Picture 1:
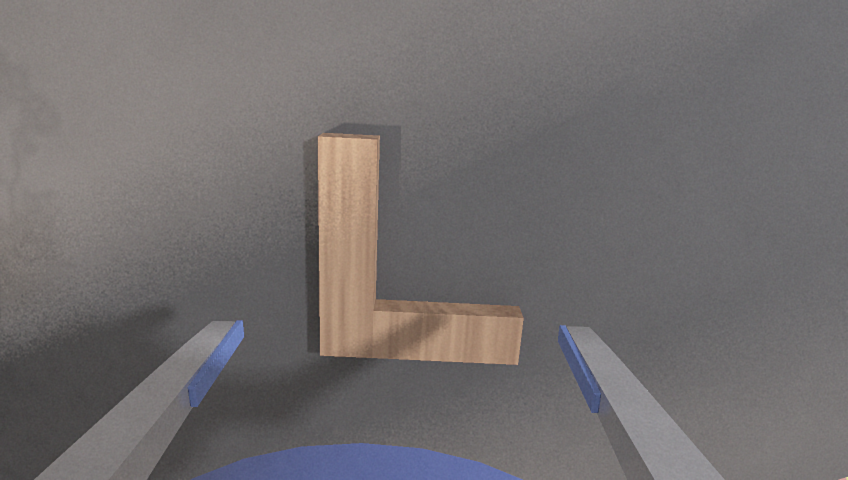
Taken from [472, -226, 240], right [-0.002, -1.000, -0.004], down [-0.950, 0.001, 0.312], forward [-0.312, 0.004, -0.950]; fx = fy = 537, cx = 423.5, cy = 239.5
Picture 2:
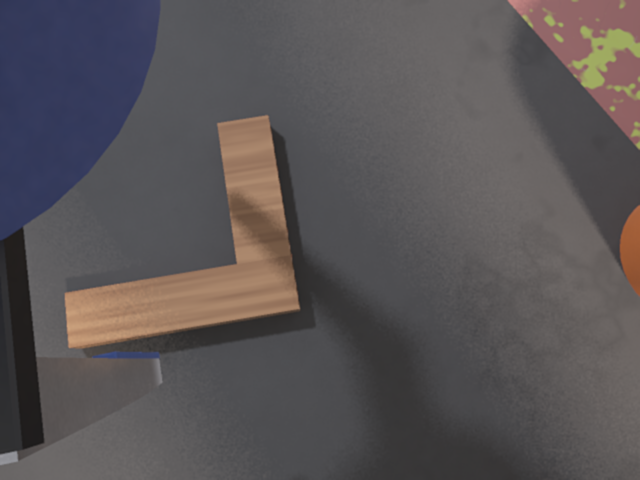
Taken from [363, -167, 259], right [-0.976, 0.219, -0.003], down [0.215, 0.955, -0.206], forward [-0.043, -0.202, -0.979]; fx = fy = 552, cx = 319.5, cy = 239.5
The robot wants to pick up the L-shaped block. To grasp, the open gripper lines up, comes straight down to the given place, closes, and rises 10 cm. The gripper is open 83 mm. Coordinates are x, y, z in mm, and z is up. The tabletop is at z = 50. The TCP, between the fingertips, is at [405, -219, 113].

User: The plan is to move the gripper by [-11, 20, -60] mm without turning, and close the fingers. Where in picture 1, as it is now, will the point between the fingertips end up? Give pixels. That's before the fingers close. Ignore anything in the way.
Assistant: [355, 282]

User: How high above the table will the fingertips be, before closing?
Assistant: 3 mm

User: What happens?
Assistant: It's held firmly, and lifts cleanly.
